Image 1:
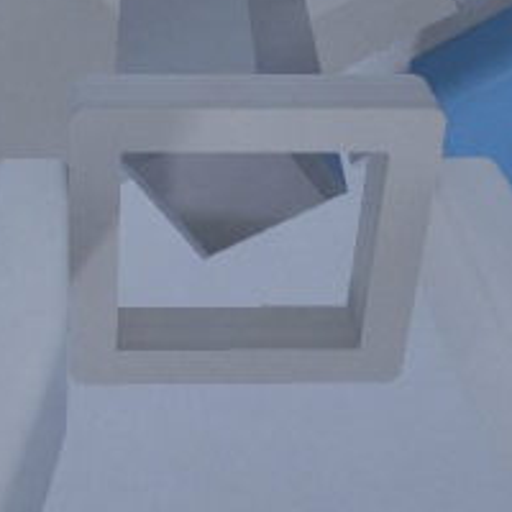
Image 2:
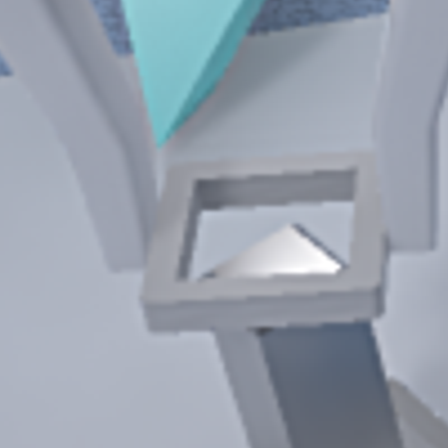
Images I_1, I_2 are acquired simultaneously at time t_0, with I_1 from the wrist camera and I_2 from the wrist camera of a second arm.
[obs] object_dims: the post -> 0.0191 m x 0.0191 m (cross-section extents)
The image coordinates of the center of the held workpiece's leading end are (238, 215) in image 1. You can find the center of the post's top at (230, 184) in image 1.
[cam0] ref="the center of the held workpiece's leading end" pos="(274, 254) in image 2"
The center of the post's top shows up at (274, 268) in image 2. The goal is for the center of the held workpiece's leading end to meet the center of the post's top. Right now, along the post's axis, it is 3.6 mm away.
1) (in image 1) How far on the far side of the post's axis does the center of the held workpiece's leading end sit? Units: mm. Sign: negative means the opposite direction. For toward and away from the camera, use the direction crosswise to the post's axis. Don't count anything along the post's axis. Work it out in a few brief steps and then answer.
Image 1: leading end at (238, 215), post at (230, 184)
Image 2: leading end at (274, 254), post at (274, 268)
Let g be the gap along the axis, d the offset away from image 1's camera, and s the offset to the right in image 1
s ≈ 0.6 mm
In image 1 it looks 3.2 mm out along the axis: 0.67 g + 0.74 d = 3.2
In image 2 it looks 2.1 mm out along the axis: 0.79 g - 0.61 d - 0.07 s = 2.1
Solving: g = 3.6 mm, d = 1.1 mm
Answer: 1.1
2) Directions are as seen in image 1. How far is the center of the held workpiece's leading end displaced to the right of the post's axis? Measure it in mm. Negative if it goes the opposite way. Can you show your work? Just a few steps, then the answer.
Leading end at (238, 215), post at (230, 184)
Gap along the axis ≈ 3.6 mm
Pushed straight on, it lands at (236, 192)
Its miss has a component of 5.9 px to the right
Scale that way ≈ 9.17 px/mm
Offset = 5.9 / 9.17 = 0.6 mm
Answer: 0.6
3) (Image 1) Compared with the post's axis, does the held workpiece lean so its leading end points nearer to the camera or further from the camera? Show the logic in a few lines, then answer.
Leading end at (238, 215)
10 mm back along its center line: (252, 284)
If it were straight, that would be at (244, 287)
The difference has a component of 2.8 px nearer to the camera
At about 7.38 px/mm, that's 2.8 / 7.38 = 0.4 mm
Its rear end leans asin(0.4 / 10) = 2° that way, so its leading end points further from the camera
Answer: further
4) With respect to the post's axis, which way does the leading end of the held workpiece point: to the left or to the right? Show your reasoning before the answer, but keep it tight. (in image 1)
Leading end at (238, 215)
10 mm back along its center line: (252, 284)
If it were straight, that would be at (244, 287)
The difference has a component of 7.5 px to the right
At about 10.24 px/mm, that's 7.5 / 10.24 = 0.7 mm
Its rear end leans asin(0.7 / 10) = 4° that way, so its leading end points to the left
Answer: left
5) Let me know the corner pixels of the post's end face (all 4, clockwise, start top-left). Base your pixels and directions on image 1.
(133, 169), (252, 108), (325, 200), (209, 255)
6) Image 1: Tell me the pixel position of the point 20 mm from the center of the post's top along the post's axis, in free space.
(241, 333)
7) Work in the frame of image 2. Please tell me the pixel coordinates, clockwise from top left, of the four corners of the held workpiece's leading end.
(174, 194), (394, 179), (384, 321), (145, 336)
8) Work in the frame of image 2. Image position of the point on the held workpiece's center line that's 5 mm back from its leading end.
(269, 228)
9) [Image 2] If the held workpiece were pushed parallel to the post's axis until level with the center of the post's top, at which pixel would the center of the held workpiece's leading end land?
(279, 272)
